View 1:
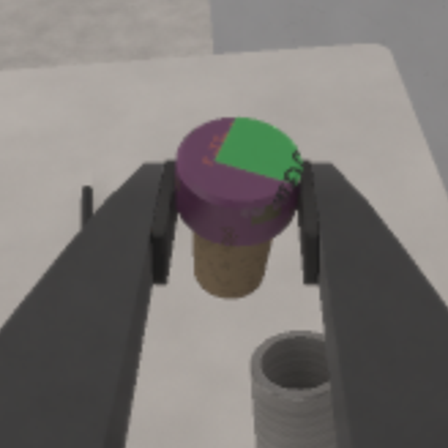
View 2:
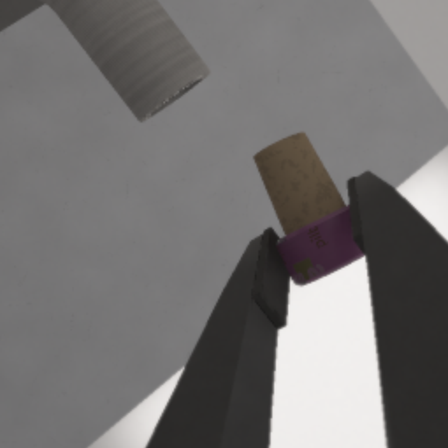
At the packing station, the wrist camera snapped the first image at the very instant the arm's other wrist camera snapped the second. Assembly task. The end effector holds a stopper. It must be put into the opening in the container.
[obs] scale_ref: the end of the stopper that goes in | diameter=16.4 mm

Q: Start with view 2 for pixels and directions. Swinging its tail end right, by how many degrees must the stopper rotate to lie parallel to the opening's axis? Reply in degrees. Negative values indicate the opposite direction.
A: 11
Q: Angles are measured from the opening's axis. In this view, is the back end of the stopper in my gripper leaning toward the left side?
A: Yes
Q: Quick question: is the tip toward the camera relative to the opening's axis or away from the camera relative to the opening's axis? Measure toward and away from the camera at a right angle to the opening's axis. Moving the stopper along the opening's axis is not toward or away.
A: toward
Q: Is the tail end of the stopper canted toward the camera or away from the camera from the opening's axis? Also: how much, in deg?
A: toward, 13°
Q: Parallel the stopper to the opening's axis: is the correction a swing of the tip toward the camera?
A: yes
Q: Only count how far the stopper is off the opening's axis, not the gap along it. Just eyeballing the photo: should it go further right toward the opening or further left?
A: It should go further left.
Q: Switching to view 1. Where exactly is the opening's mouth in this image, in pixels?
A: x=299, y=362
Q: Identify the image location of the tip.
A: x=229, y=270
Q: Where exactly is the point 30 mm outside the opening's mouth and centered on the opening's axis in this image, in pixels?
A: x=294, y=249
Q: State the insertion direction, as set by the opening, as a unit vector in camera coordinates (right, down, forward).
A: [0.06, 0.85, 0.53]
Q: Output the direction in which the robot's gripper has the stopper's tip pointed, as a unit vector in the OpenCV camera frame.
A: [-0.07, 0.68, 0.73]
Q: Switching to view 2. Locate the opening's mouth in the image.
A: x=176, y=97
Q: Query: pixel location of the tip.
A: x=279, y=145
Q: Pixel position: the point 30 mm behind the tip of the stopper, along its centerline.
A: x=332, y=254
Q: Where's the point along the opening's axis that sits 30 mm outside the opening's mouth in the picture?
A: x=248, y=192
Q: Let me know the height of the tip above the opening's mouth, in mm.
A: 24.7 mm
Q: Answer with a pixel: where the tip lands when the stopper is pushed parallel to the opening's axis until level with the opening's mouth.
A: x=219, y=65
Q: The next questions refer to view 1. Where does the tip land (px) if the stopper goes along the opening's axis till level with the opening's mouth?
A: x=237, y=361
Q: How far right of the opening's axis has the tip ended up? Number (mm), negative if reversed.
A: -13.5
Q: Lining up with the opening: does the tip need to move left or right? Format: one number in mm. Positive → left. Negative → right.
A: -13.5
